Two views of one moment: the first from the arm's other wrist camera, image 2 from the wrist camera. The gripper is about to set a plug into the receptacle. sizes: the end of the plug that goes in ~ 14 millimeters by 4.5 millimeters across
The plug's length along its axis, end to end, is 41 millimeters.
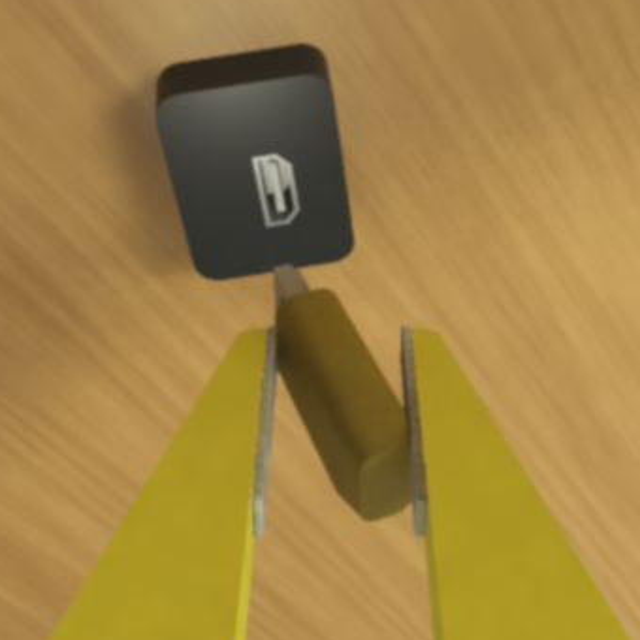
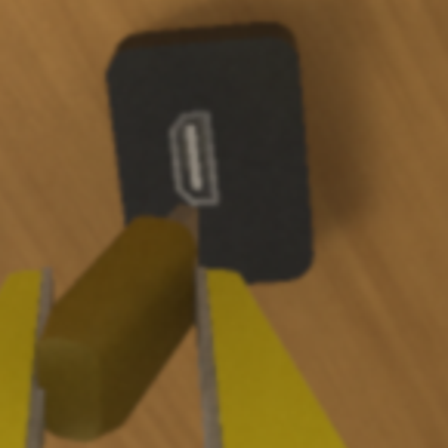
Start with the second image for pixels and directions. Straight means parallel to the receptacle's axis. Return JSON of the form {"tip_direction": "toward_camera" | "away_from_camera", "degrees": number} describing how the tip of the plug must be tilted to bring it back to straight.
{"tip_direction": "away_from_camera", "degrees": 3}
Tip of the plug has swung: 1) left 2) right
2
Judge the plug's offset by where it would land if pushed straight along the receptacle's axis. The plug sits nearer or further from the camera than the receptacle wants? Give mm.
Further, 2.0 mm.
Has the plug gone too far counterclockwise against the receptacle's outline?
No
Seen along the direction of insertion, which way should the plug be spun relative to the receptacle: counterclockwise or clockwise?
It should be spun counterclockwise.
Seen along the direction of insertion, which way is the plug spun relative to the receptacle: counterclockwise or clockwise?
It's spun clockwise.
